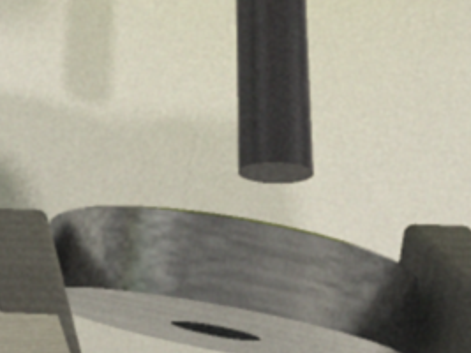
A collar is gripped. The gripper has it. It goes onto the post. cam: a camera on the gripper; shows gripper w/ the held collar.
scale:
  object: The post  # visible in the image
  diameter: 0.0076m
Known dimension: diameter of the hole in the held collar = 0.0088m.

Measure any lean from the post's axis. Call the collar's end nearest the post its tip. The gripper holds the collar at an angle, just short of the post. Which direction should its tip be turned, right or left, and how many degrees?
Left, 7 degrees
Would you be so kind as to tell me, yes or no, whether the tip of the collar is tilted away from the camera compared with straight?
No
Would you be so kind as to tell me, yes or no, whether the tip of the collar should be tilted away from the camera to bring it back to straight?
Yes
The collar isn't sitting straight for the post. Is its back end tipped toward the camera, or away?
Away
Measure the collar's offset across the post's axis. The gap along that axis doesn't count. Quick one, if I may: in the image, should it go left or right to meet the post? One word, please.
right
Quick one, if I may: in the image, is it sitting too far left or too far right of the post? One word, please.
left
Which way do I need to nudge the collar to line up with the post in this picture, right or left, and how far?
Right, 5.2 mm
